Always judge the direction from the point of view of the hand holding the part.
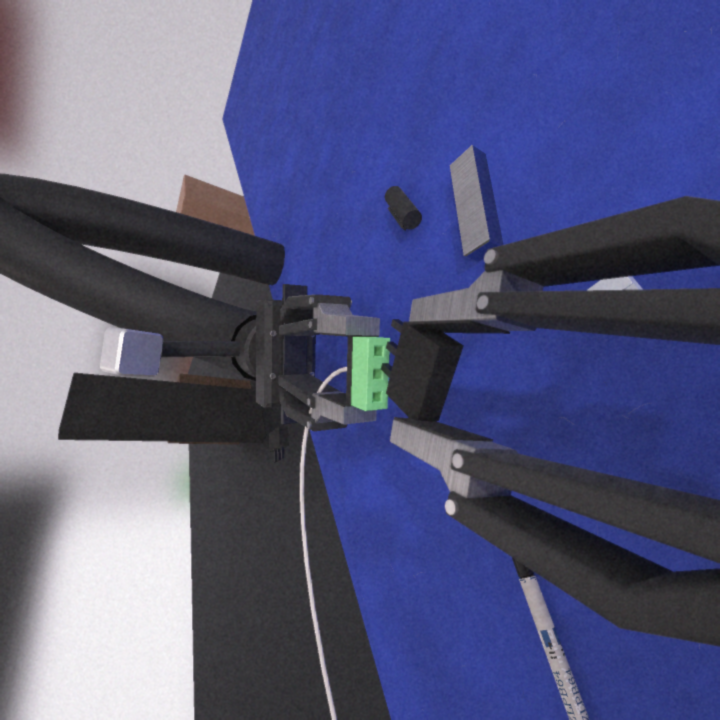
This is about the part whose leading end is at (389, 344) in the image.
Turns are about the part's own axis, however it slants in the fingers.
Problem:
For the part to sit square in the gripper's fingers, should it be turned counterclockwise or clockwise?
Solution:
clockwise
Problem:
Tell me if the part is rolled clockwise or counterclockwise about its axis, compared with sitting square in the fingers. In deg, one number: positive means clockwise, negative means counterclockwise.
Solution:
-12
